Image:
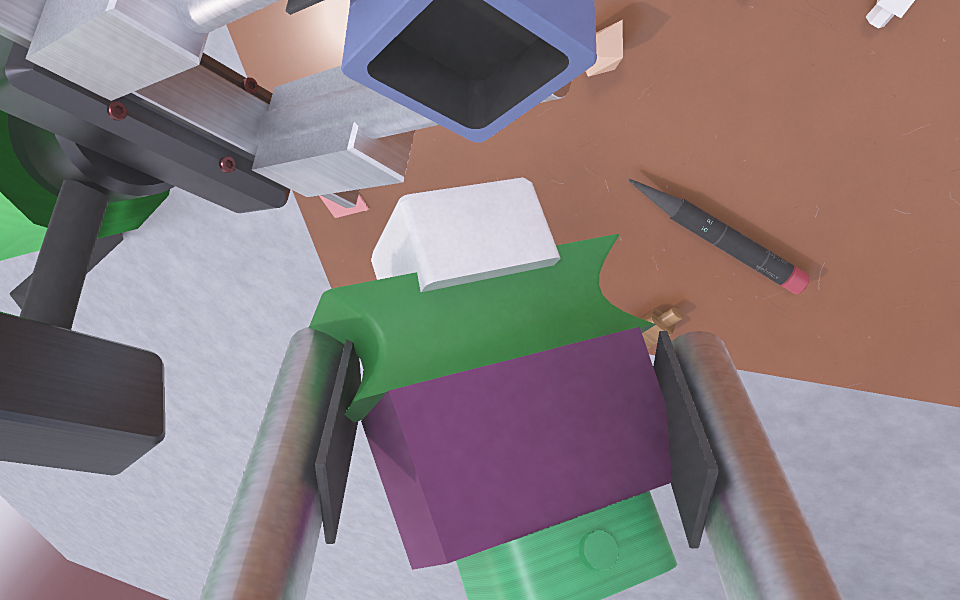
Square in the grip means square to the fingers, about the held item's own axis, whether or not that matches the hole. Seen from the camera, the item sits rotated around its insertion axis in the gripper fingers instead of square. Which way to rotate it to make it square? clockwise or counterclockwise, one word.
counterclockwise

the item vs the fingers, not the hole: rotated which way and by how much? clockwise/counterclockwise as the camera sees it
clockwise, 19°

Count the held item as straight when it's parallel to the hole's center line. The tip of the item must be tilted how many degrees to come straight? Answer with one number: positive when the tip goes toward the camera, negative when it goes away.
-8°

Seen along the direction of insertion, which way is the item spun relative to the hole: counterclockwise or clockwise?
It's spun counterclockwise.

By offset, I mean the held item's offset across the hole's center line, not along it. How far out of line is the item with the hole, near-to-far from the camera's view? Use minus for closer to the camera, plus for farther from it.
+9 mm

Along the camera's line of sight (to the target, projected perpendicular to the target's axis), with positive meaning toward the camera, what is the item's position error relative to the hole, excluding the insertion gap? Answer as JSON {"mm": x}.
{"mm": -9}

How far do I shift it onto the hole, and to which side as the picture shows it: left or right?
2 mm to the right

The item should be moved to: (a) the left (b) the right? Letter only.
b

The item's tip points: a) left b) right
a

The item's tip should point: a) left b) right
b
